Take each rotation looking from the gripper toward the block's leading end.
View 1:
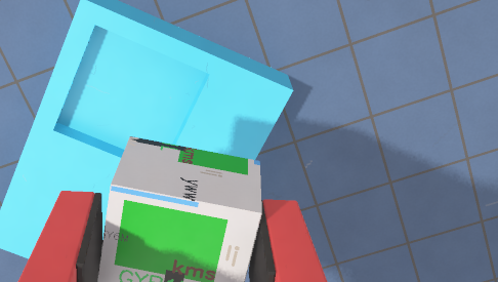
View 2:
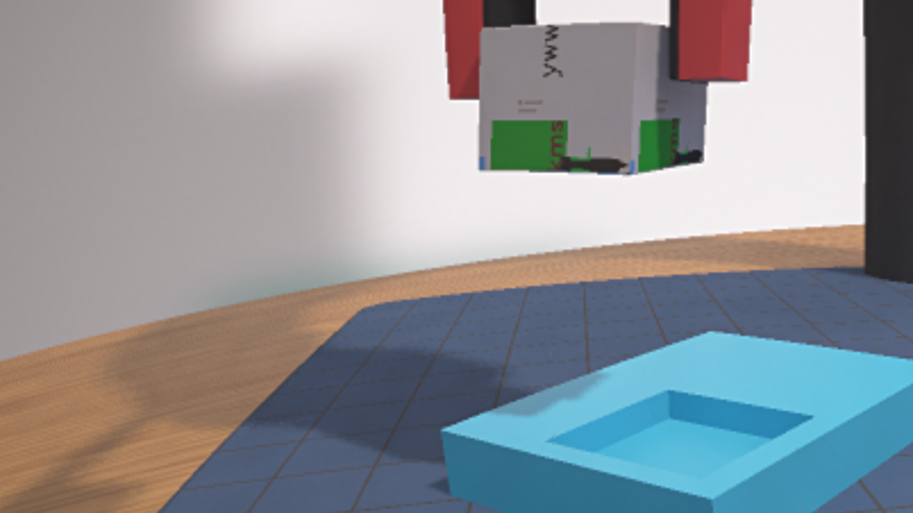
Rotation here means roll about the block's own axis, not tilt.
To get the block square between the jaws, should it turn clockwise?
No
